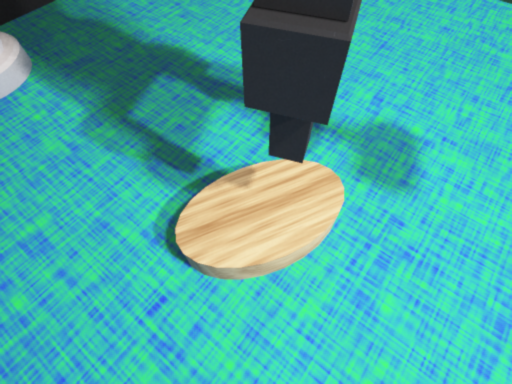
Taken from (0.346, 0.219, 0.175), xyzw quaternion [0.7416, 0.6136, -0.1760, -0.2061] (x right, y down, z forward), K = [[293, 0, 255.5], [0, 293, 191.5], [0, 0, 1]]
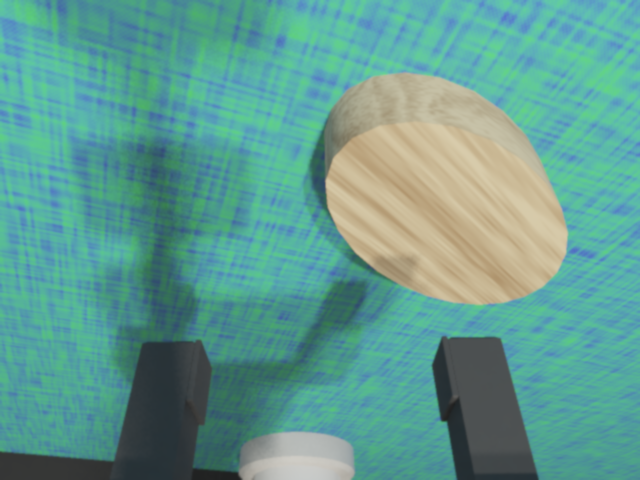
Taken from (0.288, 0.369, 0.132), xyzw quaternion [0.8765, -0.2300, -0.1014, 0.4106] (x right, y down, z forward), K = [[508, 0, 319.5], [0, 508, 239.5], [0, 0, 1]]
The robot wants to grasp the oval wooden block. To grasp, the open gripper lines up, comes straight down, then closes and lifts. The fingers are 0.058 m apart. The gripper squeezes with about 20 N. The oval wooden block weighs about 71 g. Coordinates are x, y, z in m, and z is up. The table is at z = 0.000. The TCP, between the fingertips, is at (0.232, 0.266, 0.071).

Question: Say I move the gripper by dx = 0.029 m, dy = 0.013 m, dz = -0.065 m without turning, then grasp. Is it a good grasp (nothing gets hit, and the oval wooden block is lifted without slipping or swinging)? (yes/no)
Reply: no

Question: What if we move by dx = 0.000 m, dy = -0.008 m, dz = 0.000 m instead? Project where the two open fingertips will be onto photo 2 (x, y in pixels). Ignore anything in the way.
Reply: (226, 365) and (445, 362)
